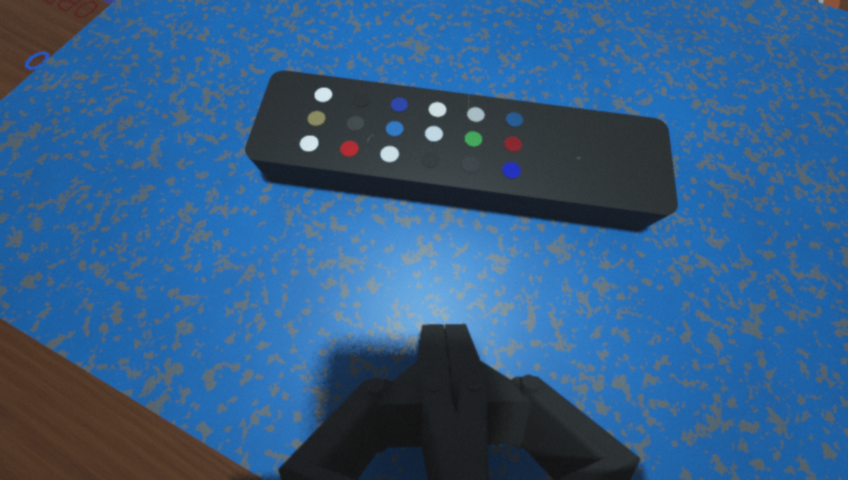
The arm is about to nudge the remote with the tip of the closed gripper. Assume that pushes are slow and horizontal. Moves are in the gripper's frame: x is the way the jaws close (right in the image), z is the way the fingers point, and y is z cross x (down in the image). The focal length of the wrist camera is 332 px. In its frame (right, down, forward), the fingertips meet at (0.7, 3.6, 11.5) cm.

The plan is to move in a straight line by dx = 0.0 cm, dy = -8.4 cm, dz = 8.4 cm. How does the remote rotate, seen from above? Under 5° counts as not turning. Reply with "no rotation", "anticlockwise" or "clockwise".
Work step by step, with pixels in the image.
The push goes from (443, 344) to (433, 73).
In the image, it goes mostly up.
The center of mass is at (460, 150).
The push's line passes left of the center of mass.
Pushing up, left of the center of mass, turns it clockwise.
Answer: clockwise

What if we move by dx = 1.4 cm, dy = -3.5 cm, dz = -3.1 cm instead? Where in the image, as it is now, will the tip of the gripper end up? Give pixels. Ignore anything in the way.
(524, 325)

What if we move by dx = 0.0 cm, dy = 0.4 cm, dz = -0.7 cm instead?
(444, 366)

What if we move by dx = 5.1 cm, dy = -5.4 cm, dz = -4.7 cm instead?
(820, 299)
